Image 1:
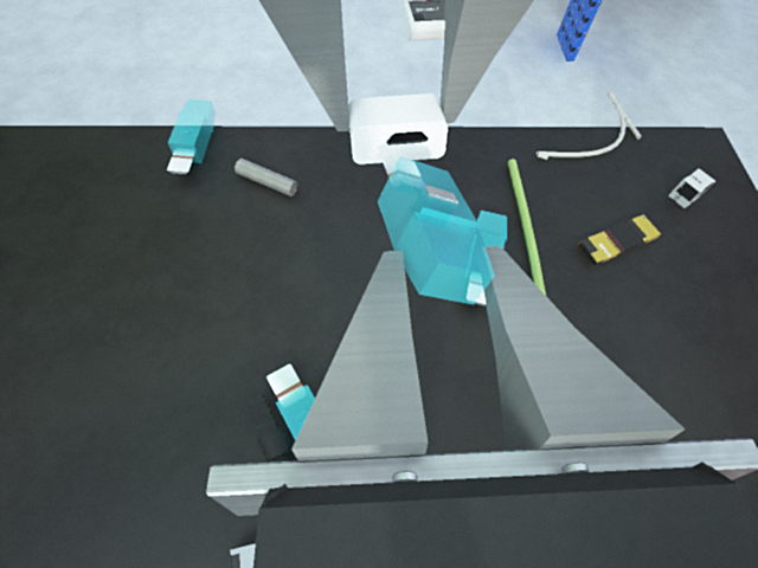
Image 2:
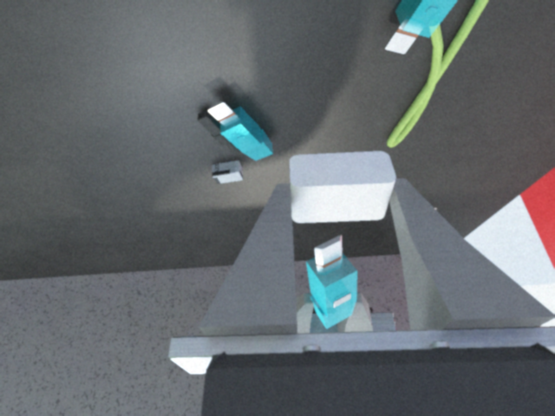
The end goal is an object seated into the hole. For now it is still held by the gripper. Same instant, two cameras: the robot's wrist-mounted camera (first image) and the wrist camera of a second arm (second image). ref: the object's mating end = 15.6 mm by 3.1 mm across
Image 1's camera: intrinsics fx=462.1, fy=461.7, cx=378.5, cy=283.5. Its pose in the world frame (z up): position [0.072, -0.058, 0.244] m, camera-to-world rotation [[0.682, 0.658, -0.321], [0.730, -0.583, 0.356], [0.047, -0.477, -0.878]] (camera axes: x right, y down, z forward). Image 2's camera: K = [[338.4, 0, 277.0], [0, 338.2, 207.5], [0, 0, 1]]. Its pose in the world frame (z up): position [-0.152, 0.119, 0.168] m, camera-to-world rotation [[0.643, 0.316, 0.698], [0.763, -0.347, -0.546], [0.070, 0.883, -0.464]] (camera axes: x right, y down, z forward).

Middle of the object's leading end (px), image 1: (400, 160)
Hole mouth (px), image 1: (407, 137)
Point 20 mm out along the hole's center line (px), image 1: (414, 165)
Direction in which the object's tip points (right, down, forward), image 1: [-0.19, -0.68, 0.71]
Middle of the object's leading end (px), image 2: (329, 243)
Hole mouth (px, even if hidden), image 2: (344, 208)
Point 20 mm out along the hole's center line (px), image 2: (340, 234)
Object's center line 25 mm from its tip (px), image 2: (331, 272)
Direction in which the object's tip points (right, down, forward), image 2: [-0.15, -0.71, -0.69]
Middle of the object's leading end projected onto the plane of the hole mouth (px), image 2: (332, 216)
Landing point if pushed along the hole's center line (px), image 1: (394, 130)
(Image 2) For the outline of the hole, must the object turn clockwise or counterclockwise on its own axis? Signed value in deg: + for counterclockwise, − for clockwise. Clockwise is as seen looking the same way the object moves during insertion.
26
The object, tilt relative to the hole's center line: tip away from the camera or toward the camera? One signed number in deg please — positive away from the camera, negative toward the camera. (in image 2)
5
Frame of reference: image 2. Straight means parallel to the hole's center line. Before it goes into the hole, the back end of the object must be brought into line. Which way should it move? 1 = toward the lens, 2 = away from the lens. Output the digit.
2
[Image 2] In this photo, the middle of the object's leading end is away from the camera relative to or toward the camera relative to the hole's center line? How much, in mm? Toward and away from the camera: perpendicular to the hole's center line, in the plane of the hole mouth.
5.2 mm toward
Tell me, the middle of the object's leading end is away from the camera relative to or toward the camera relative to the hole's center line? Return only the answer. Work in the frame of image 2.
Toward
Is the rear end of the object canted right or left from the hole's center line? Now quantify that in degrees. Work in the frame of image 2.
7° right
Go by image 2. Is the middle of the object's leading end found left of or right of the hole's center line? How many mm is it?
4.8 mm left
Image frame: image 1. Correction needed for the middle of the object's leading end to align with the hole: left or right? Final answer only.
Right
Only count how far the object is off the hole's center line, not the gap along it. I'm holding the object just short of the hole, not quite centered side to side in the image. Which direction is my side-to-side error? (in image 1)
Leftward.
